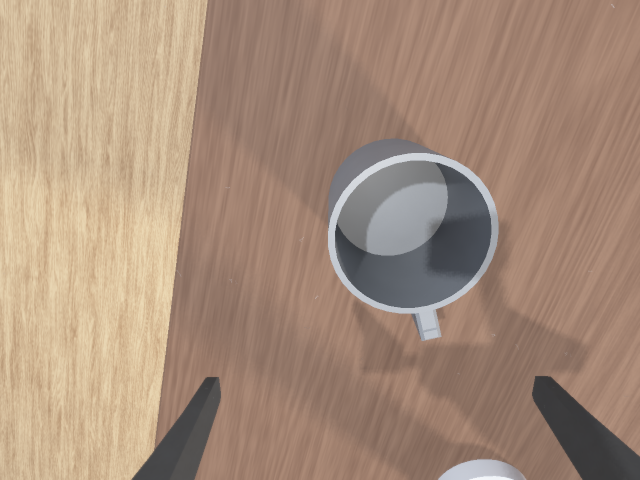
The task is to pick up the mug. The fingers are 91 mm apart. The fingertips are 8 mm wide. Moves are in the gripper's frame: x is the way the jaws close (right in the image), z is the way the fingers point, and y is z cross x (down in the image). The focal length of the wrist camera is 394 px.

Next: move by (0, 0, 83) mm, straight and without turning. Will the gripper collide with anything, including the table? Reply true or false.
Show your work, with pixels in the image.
Path of the gripper's tip: (375, 385) to (356, 271)
Height above the table: 178 mm to 95 mm
Nothing is in the way.
Answer: false
